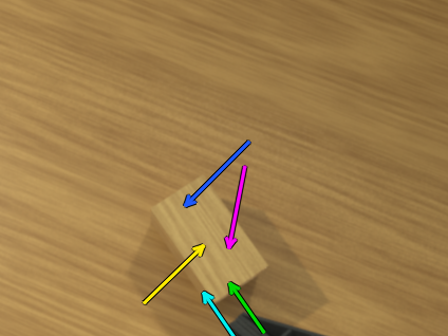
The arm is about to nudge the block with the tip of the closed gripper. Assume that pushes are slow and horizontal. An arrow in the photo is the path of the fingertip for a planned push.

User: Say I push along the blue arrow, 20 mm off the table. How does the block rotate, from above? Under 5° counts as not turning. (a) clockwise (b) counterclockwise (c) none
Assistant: b
